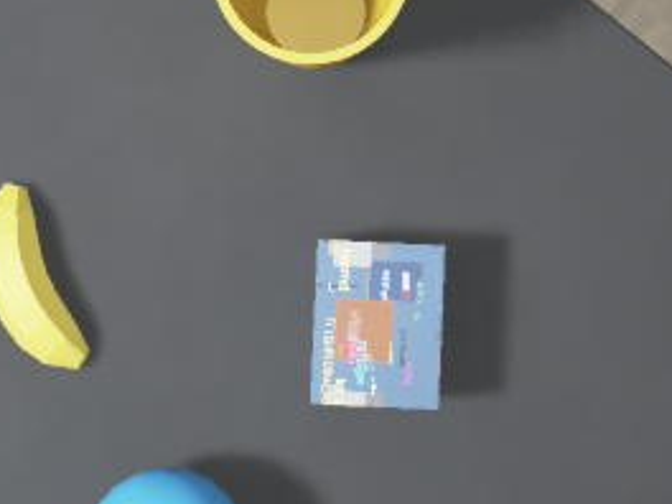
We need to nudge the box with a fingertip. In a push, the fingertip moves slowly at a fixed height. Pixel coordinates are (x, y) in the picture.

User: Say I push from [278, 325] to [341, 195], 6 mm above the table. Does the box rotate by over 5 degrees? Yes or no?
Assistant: Yes
